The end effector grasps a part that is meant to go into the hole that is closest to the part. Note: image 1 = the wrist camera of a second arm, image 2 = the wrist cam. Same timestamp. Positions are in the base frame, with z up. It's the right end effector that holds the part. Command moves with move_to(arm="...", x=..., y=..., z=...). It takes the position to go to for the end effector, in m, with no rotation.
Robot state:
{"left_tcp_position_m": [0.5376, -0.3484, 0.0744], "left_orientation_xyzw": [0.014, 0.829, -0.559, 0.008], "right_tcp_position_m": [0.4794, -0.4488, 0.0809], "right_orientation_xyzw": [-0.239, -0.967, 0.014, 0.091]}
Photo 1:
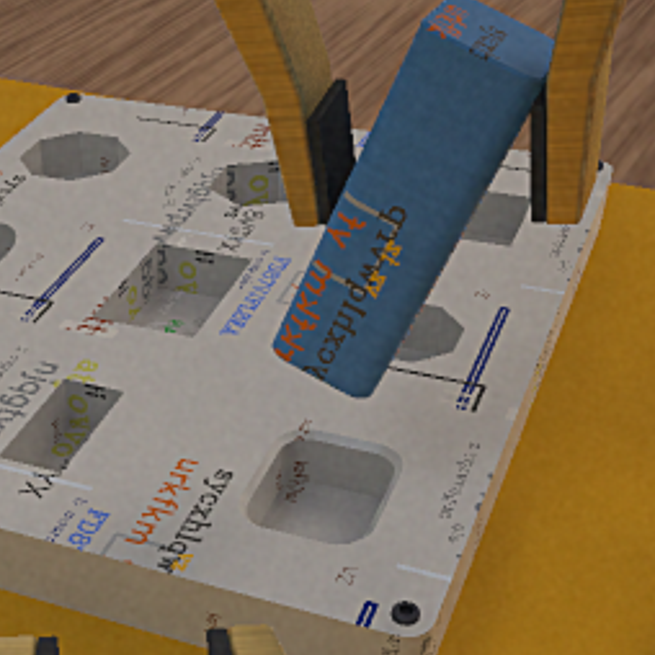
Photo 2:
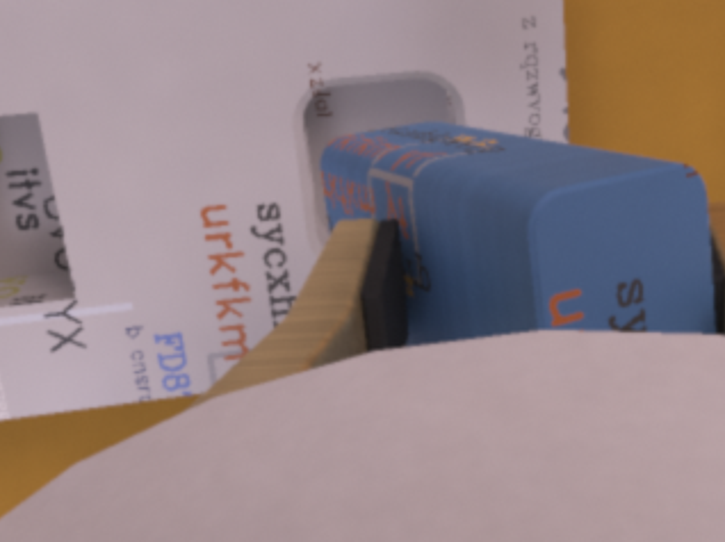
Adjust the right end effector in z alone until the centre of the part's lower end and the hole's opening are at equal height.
move_to(arm="right", x=0.4794, y=-0.4488, z=0.0497)

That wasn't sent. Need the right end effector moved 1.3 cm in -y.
move_to(arm="right", x=0.4794, y=-0.4618, z=0.0809)
